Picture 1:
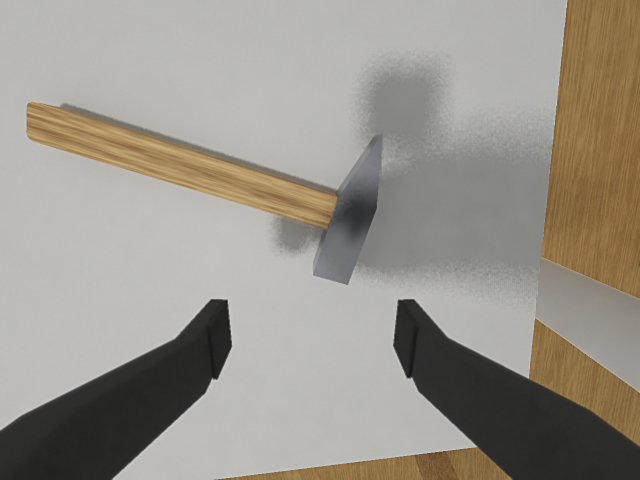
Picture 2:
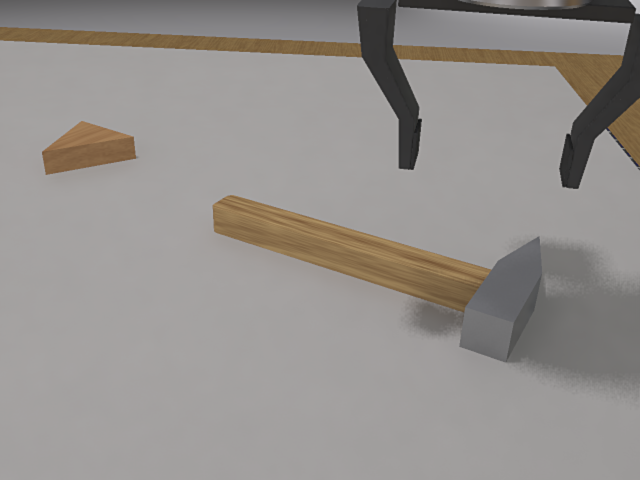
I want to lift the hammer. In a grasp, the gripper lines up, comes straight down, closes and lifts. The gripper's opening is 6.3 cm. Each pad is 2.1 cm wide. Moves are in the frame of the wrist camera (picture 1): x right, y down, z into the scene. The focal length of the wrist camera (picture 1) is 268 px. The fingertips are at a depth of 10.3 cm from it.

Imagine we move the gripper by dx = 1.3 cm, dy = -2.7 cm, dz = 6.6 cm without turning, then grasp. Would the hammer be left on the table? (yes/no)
no

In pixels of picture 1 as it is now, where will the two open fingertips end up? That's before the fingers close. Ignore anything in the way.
(285, 247) and (386, 247)

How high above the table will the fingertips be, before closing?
2.0 cm
